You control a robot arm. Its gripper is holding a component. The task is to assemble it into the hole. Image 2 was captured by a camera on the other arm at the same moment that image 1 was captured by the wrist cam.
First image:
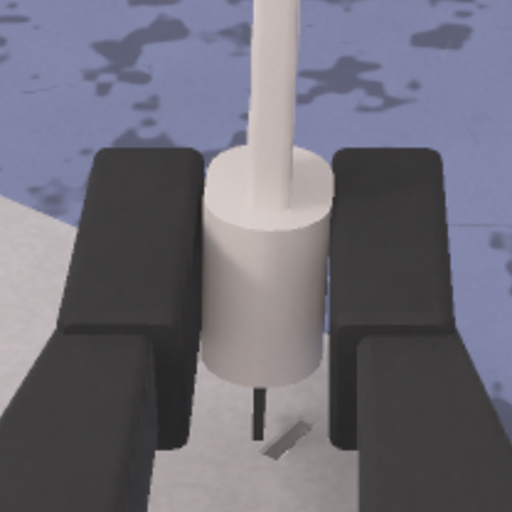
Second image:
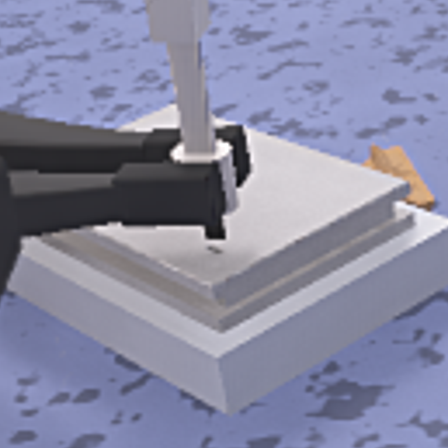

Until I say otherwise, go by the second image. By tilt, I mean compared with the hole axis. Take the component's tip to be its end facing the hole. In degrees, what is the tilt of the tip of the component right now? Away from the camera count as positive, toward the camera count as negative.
+4°

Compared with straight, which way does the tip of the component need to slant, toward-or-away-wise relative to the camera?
Toward the camera

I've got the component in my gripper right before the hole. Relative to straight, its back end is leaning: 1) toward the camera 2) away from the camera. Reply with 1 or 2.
1

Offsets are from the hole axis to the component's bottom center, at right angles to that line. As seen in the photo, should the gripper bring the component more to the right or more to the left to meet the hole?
It should bring it more to the left.

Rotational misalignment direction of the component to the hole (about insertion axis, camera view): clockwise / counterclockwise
counterclockwise

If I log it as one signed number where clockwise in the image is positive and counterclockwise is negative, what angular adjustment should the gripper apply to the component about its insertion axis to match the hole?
34°

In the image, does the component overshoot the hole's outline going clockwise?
No.

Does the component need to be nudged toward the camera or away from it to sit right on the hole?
Toward it

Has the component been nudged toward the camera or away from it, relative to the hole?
Away from it
